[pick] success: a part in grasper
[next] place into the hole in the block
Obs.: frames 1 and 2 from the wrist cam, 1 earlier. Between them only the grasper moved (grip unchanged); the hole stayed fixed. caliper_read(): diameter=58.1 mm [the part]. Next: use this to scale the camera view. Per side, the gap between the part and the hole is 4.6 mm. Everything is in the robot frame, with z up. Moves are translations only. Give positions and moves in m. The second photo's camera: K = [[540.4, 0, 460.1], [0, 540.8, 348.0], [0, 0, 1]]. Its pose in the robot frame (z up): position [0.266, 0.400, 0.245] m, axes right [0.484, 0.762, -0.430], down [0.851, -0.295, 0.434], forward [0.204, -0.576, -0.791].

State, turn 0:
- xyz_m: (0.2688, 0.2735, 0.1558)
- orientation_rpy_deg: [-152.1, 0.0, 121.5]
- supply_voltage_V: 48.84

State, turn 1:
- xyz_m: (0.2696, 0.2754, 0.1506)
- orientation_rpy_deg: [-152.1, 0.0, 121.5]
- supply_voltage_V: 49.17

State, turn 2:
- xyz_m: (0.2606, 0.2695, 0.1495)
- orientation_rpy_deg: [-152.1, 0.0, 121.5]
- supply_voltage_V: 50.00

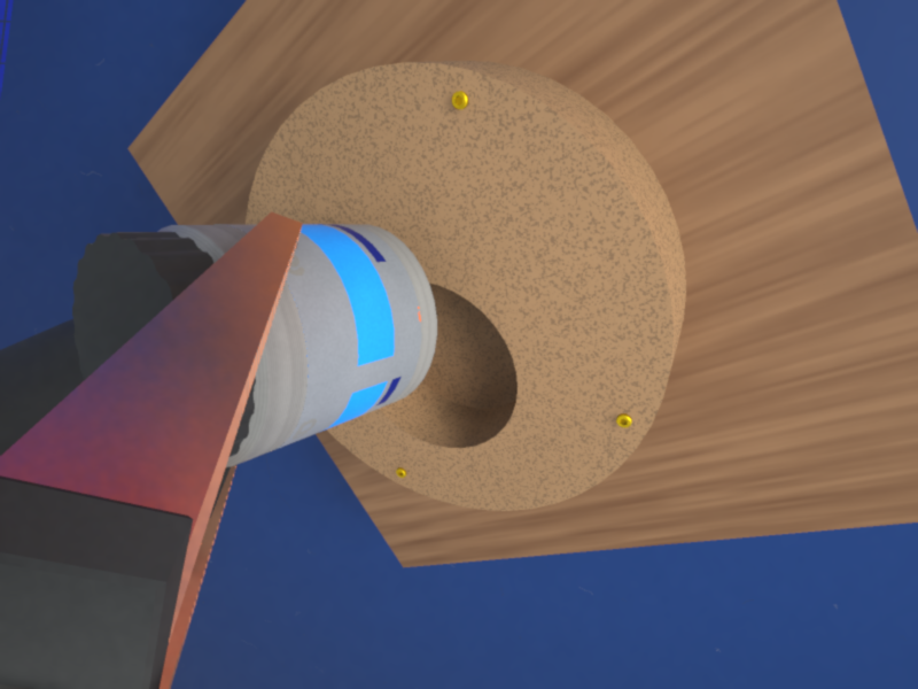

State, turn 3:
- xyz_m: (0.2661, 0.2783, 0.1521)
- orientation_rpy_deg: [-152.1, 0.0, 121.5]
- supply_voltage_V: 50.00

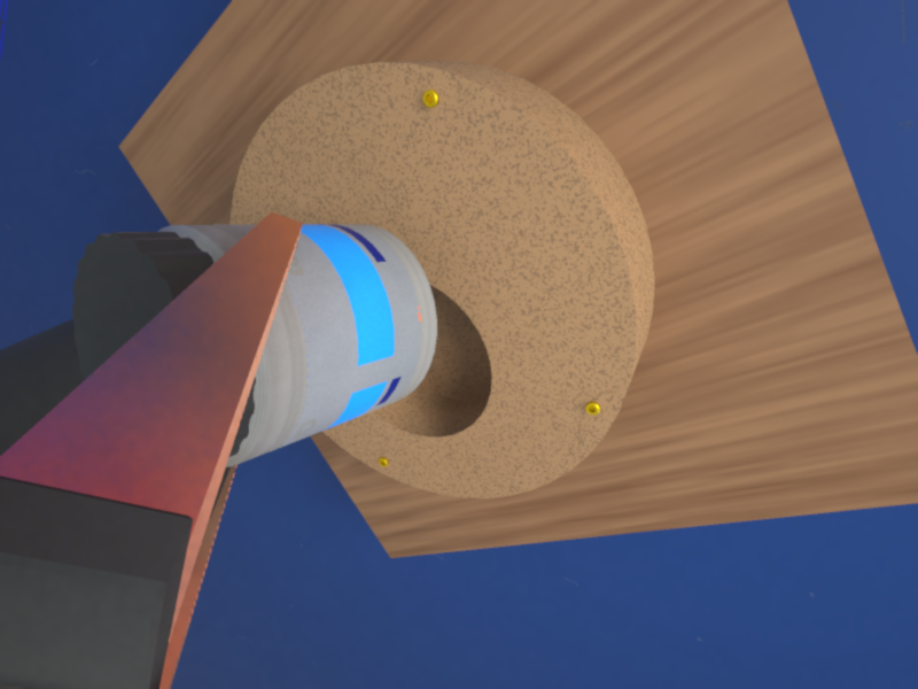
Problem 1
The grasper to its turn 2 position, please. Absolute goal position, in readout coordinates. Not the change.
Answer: (0.2606, 0.2695, 0.1495)
